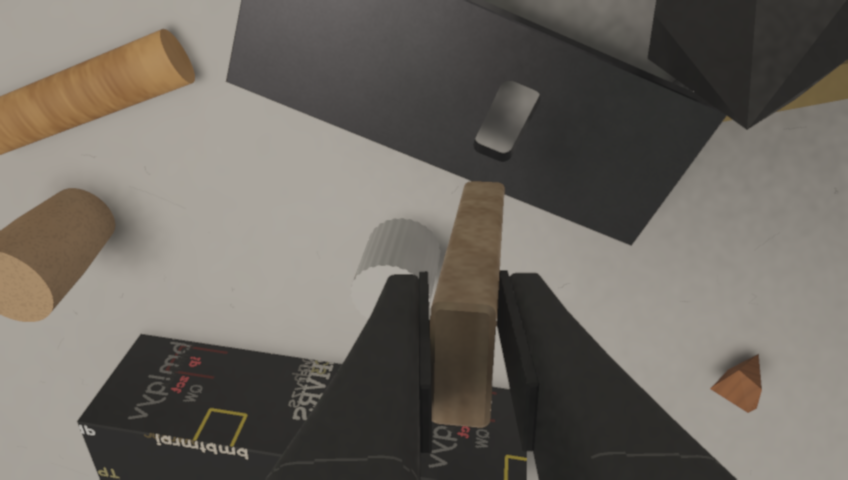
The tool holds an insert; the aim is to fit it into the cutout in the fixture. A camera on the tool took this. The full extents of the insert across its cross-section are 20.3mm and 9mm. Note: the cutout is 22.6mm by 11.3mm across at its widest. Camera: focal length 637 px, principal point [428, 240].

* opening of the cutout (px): [505, 122]
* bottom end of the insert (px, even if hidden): [482, 224]
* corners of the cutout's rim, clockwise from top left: [504, 77], [544, 94], [507, 164], [470, 149]
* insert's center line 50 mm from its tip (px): [465, 336]
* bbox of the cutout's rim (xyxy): [470, 77, 544, 164]
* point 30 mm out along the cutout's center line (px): [501, 177]
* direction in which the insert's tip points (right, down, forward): [0.13, -0.37, 0.92]
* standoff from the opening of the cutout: 39 mm
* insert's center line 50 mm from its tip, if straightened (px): [462, 392]
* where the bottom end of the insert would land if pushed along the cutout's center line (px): [492, 146]
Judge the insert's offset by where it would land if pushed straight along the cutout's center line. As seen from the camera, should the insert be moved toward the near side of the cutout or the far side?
near
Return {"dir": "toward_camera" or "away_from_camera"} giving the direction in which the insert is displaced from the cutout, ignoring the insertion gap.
{"dir": "away_from_camera"}
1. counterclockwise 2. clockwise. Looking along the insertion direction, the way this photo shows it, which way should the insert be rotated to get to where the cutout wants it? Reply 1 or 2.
2
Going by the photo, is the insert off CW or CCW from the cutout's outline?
It's off 22° CCW.
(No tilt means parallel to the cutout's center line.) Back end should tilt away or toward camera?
away
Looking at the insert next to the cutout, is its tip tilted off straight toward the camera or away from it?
Its tip is tilted off away from the camera.
